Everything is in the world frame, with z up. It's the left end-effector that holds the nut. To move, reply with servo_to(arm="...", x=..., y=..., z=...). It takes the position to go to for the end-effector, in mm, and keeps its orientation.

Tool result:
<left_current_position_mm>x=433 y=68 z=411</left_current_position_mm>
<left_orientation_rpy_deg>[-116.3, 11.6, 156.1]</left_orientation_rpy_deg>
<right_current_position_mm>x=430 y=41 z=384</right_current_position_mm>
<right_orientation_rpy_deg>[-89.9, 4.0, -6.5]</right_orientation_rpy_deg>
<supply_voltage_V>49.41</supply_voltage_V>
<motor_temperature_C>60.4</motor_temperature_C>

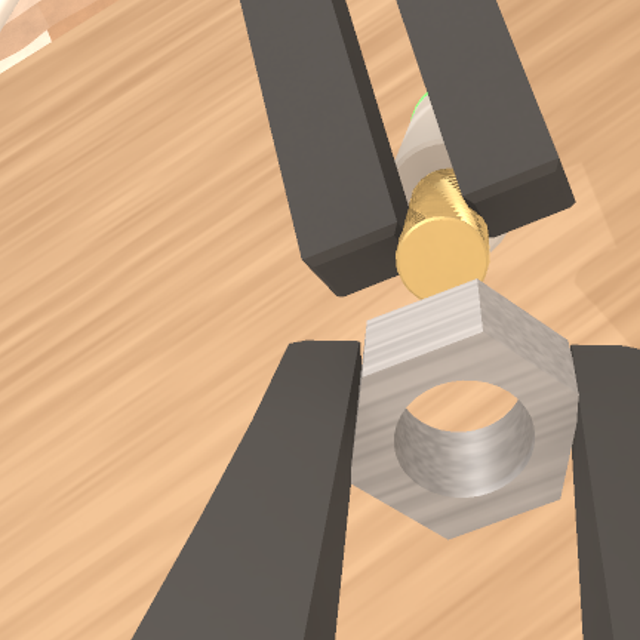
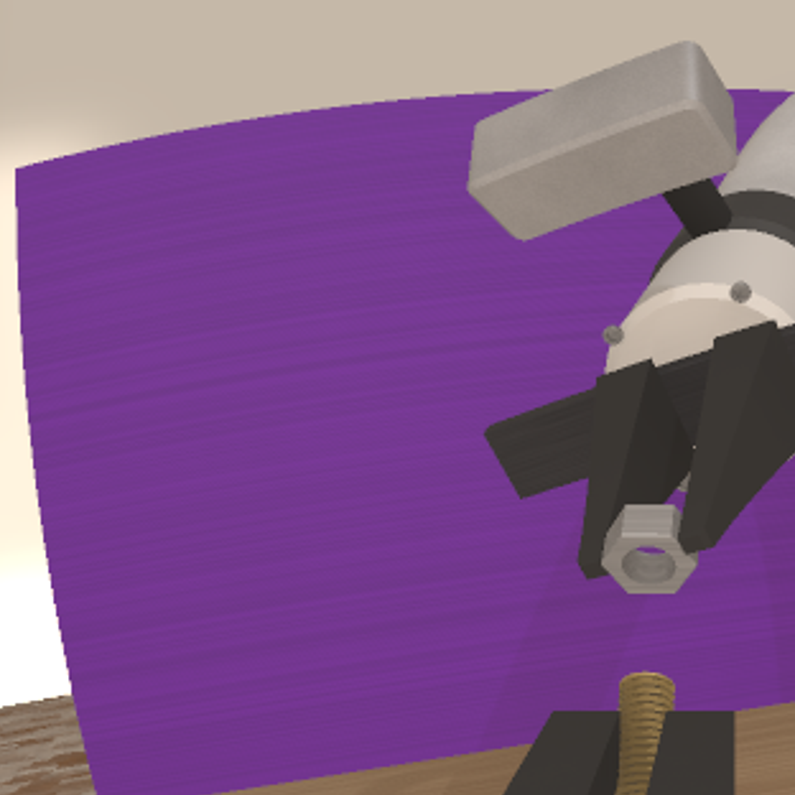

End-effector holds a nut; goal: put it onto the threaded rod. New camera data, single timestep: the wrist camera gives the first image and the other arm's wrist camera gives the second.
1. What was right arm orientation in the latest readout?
[-89.9, 4.0, -6.5]
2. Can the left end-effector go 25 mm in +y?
servo_to(arm="left", x=433, y=93, z=411)
